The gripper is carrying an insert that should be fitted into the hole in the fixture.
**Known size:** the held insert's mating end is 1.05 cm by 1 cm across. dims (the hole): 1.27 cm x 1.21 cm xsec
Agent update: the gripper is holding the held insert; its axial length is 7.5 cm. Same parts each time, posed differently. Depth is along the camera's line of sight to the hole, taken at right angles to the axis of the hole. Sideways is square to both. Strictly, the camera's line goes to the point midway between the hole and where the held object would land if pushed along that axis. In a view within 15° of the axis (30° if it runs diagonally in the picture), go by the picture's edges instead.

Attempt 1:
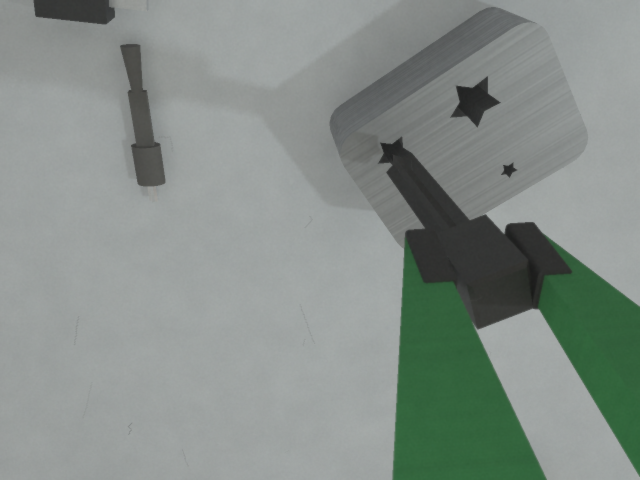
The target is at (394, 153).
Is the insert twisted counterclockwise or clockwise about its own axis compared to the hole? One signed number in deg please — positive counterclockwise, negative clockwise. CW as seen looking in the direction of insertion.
-14

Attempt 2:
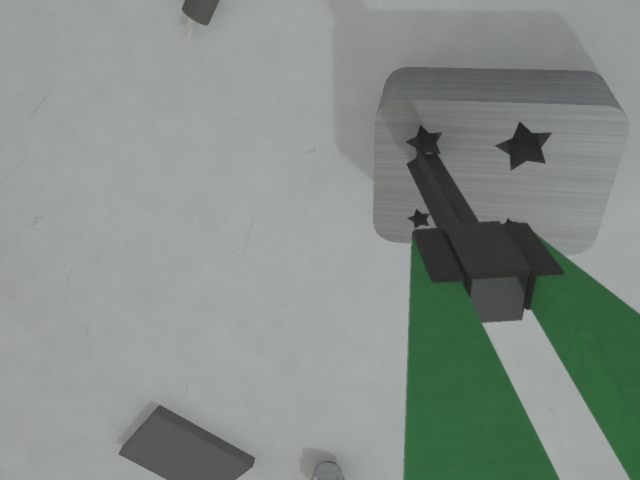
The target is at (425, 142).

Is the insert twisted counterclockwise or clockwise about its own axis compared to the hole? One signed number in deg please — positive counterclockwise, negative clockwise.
0

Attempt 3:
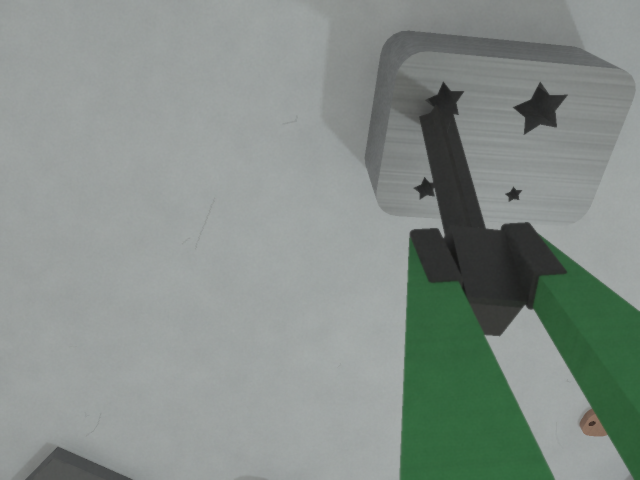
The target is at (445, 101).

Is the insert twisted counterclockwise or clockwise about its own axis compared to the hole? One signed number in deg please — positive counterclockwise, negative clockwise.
-3

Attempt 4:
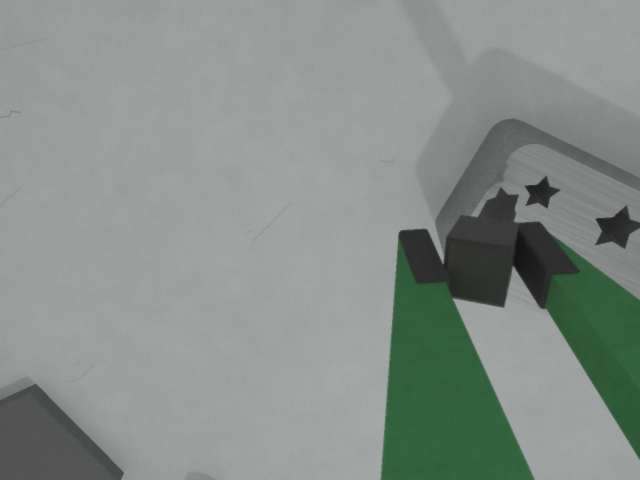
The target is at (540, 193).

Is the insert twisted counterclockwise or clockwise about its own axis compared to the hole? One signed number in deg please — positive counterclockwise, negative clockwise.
24

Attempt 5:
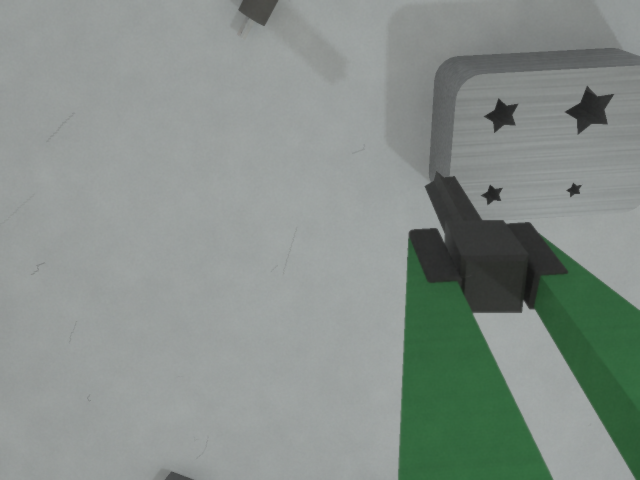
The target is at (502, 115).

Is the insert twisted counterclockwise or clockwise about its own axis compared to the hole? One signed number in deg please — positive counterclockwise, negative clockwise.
0

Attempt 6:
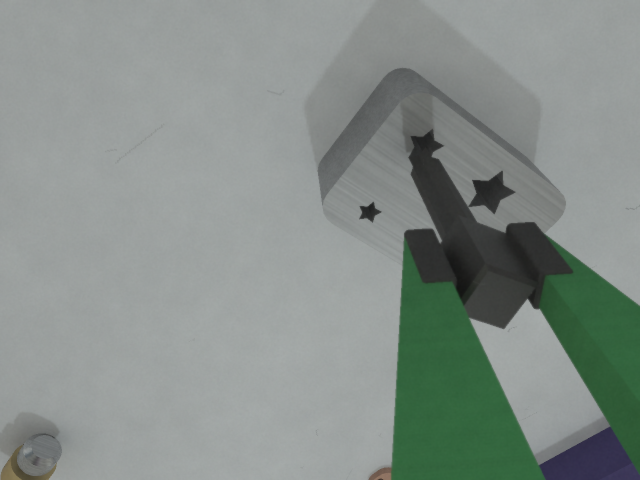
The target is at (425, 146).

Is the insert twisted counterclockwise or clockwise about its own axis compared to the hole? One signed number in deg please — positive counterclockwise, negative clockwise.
12

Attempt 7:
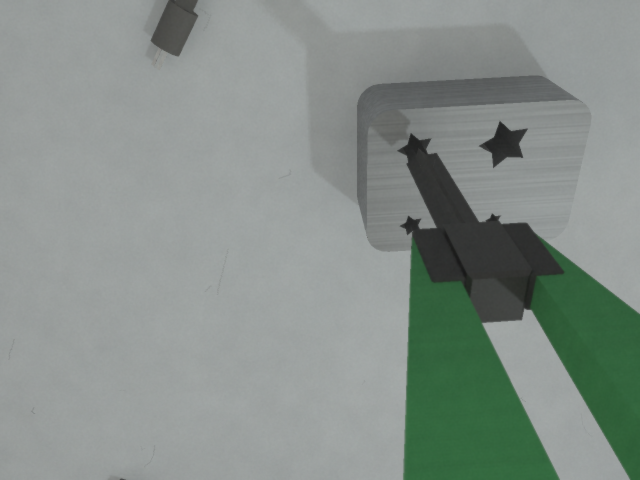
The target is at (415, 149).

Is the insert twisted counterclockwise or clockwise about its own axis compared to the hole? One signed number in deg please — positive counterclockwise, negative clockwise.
0
